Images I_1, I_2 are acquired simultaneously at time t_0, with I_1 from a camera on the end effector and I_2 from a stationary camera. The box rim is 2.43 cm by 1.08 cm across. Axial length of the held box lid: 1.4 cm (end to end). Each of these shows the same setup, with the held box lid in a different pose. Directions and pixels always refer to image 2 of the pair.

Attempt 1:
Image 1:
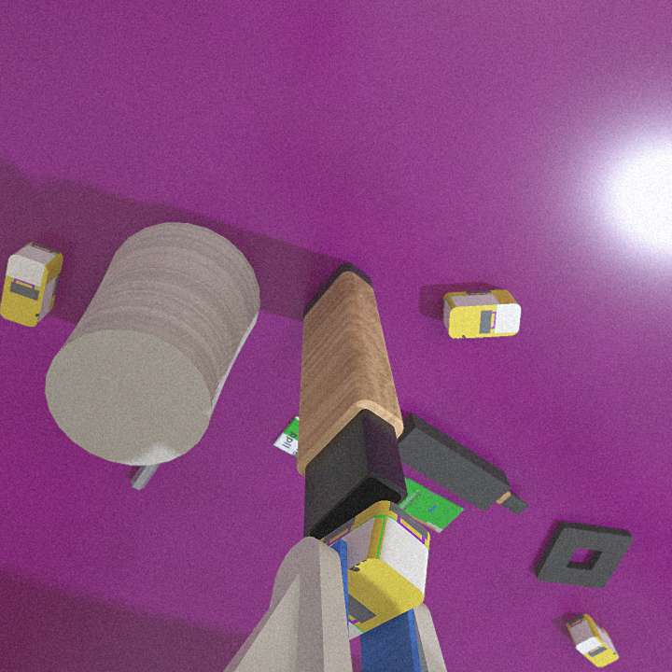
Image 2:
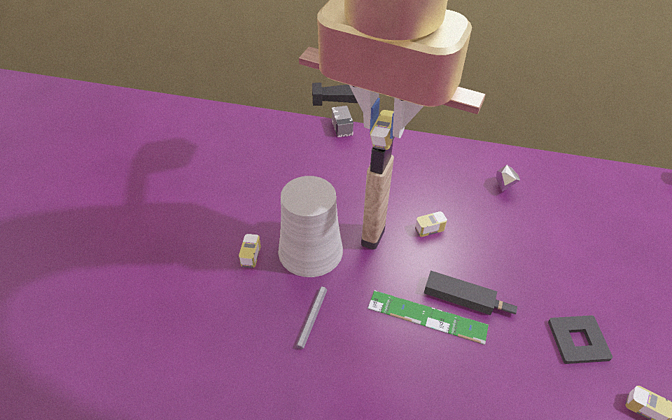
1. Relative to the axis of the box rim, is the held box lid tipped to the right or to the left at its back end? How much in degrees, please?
Left, 12°
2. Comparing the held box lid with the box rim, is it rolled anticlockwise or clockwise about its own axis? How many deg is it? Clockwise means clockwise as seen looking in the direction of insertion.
Clockwise, 2°
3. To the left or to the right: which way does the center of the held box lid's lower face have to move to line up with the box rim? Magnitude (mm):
Left, 2.2 mm

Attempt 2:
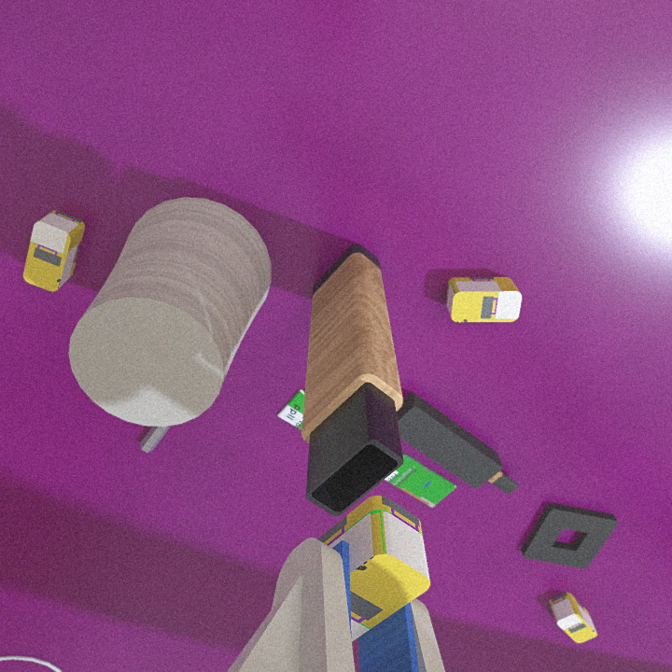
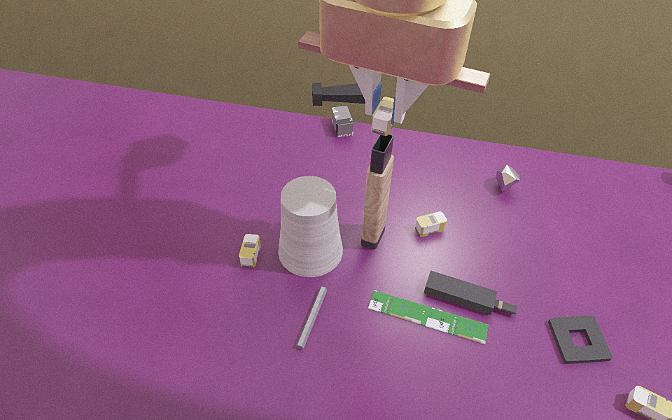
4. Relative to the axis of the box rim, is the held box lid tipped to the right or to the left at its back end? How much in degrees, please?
0°
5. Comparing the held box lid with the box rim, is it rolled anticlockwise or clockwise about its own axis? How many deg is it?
0°
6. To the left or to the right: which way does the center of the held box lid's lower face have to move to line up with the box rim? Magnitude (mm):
0.0 mm

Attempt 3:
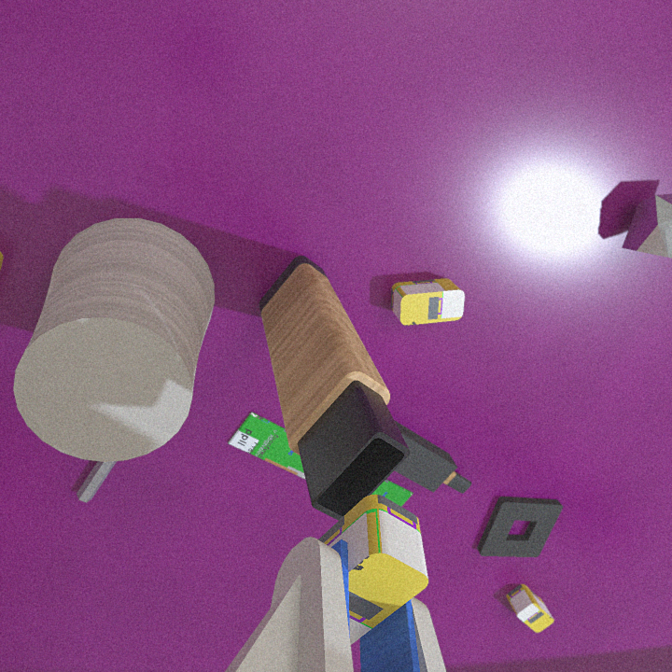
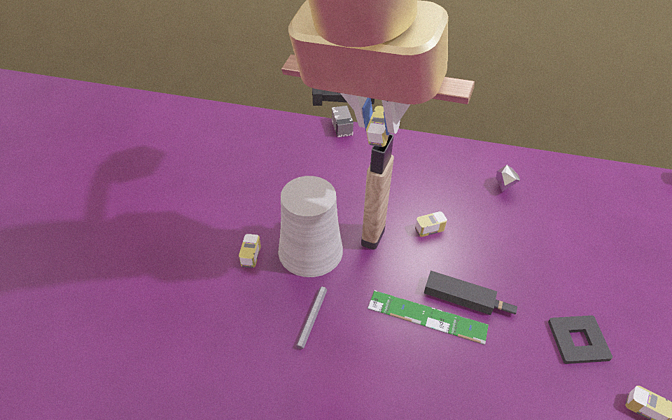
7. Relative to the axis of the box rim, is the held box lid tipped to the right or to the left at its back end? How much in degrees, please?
Left, 9°
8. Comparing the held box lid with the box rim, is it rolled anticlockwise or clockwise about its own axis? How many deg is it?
Anticlockwise, 3°
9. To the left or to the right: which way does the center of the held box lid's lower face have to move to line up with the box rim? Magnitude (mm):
Right, 2.0 mm

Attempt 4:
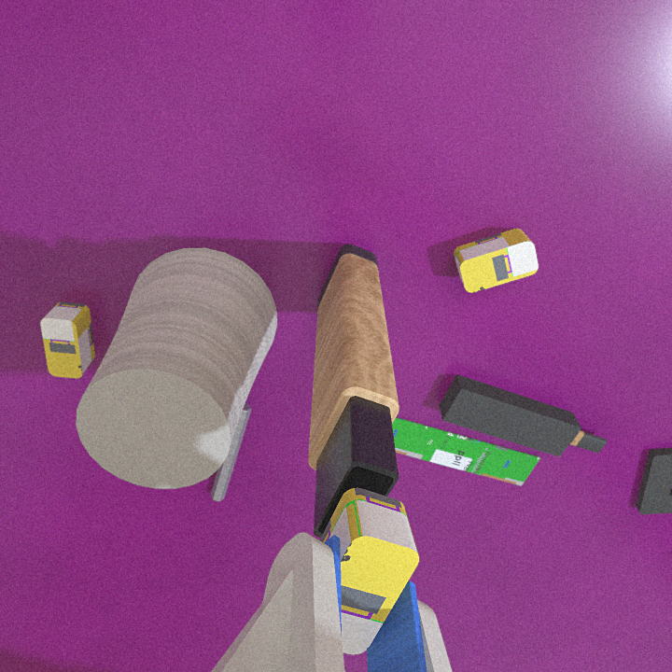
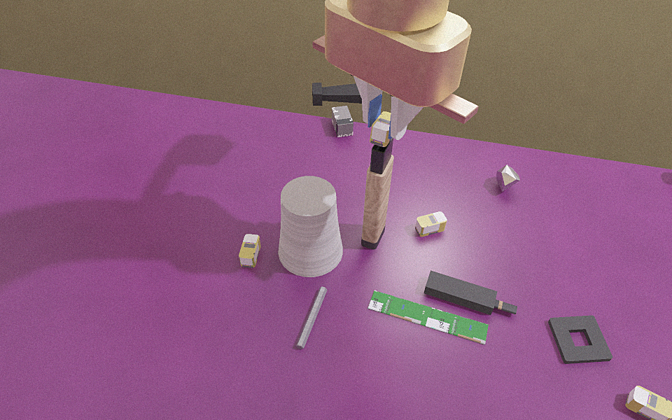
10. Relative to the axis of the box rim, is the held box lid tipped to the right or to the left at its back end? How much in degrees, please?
Right, 4°
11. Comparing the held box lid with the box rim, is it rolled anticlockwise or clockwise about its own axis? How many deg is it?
Clockwise, 1°
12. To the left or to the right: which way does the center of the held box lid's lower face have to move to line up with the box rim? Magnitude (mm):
Right, 0.4 mm

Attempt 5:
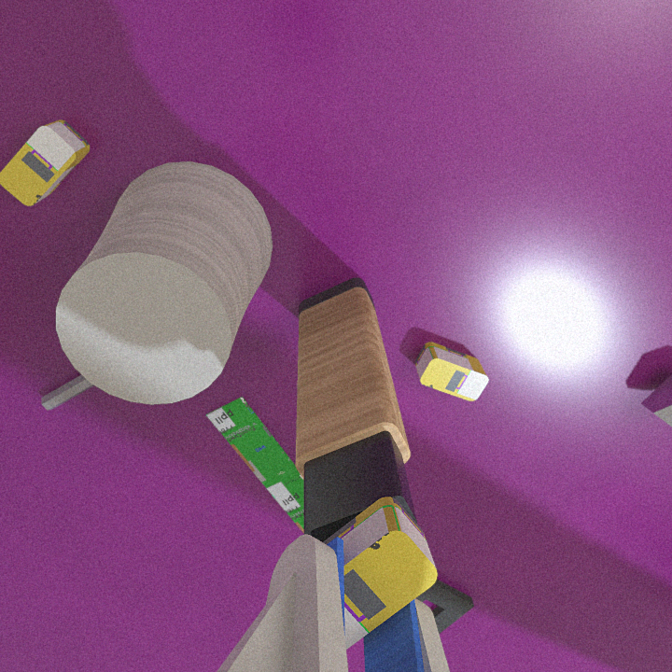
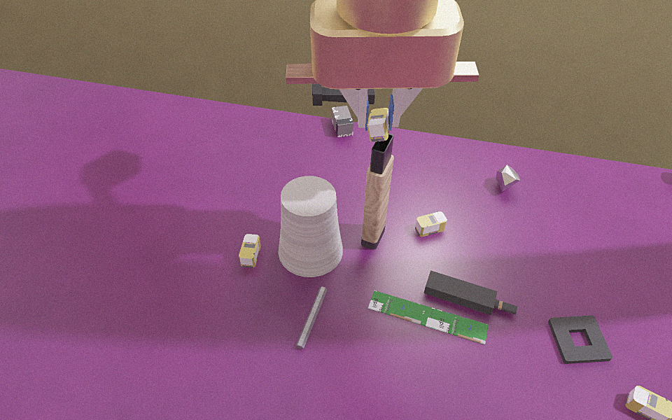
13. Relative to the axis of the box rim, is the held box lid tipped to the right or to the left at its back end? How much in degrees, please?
Left, 15°
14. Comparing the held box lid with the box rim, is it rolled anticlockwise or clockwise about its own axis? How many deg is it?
Anticlockwise, 13°
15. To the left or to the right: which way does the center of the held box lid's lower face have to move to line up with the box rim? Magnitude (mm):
Right, 2.4 mm

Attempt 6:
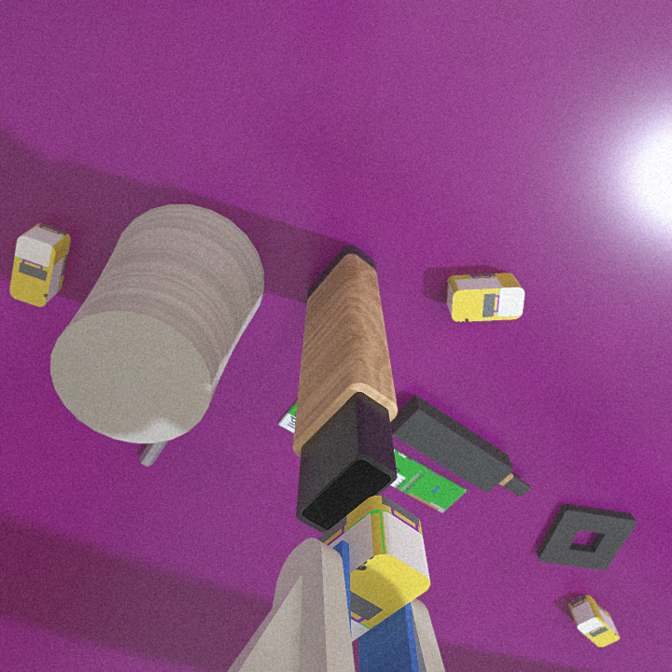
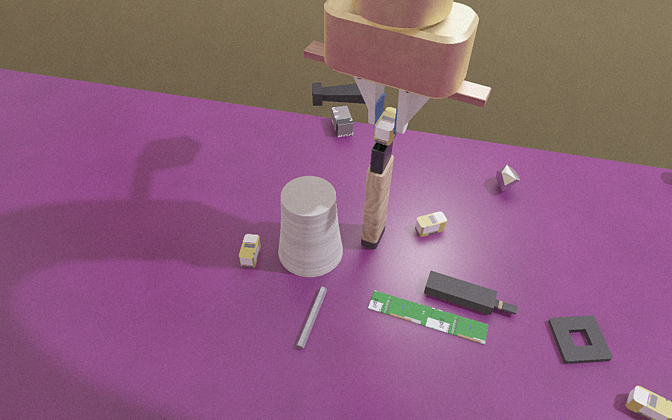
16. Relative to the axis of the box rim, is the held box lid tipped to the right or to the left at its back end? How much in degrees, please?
0°
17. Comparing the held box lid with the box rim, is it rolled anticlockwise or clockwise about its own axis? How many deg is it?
Clockwise, 3°
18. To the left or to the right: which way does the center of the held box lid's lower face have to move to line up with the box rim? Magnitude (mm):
Left, 2.8 mm
